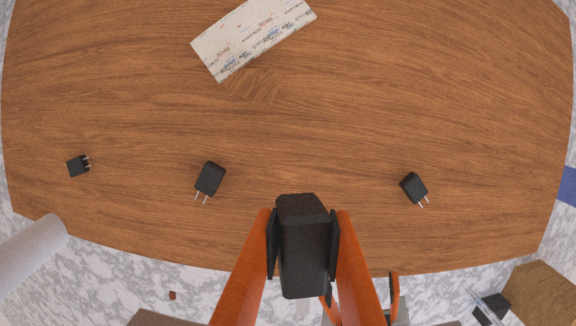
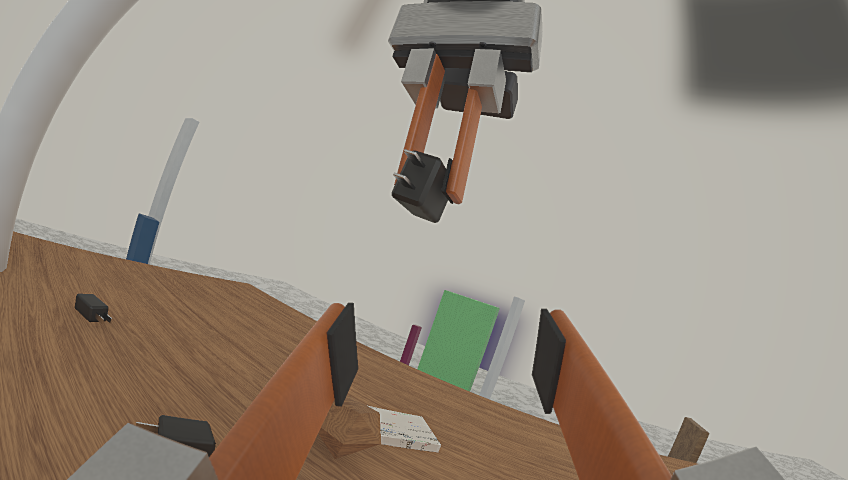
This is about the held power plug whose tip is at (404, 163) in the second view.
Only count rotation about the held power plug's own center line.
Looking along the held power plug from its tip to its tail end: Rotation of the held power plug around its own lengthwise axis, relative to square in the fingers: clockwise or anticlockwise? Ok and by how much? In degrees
11 deg clockwise
